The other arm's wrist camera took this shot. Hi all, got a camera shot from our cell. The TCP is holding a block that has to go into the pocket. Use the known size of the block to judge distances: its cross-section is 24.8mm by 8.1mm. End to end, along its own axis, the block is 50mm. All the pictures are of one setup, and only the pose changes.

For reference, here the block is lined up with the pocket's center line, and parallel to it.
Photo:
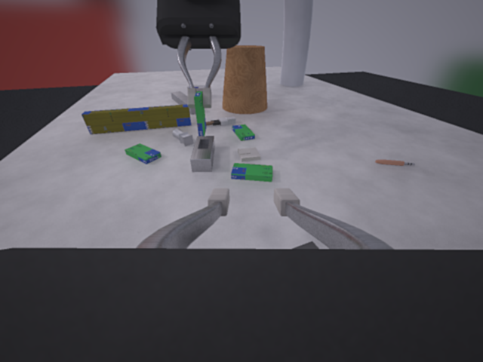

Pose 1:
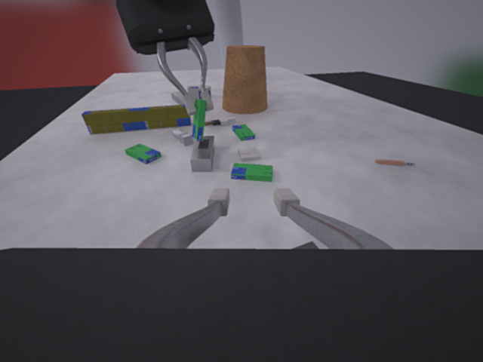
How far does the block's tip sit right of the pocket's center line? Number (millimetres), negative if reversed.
-8.1
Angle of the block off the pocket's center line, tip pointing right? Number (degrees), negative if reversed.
-12.0
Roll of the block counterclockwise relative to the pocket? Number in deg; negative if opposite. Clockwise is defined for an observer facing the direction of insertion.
22.3
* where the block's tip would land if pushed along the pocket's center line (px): (198, 146)
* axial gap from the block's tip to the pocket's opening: 11.4 mm

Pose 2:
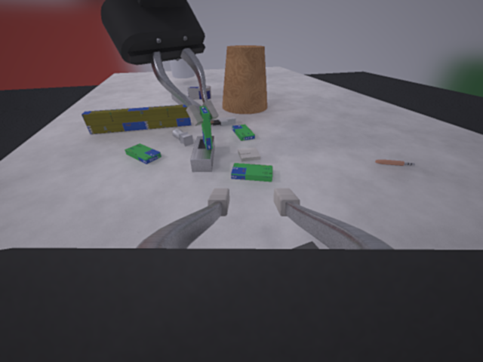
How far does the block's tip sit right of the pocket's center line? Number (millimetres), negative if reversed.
5.3
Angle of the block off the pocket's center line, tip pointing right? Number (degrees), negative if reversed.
0.2
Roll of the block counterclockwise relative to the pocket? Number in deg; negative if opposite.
16.1
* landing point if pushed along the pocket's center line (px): (208, 145)
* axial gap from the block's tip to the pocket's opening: 1.0 mm

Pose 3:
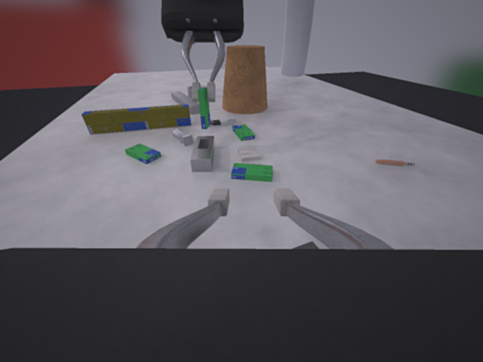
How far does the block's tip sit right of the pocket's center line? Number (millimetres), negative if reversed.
5.9
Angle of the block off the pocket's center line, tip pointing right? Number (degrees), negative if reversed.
0.0
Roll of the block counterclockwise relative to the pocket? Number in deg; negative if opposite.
-5.3
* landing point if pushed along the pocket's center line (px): (207, 139)
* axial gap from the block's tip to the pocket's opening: 19.6 mm

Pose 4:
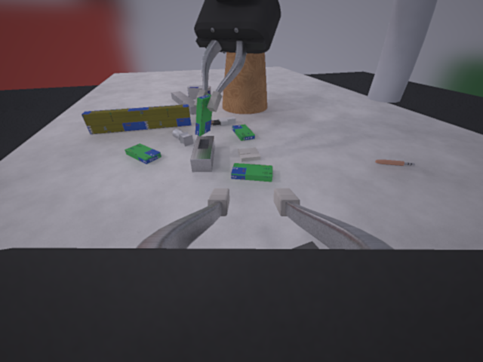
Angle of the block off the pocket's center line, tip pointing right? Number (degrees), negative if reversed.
-9.7
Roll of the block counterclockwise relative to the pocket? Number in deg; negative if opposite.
-29.7
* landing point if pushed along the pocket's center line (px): (203, 141)
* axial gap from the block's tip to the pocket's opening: 13.0 mm
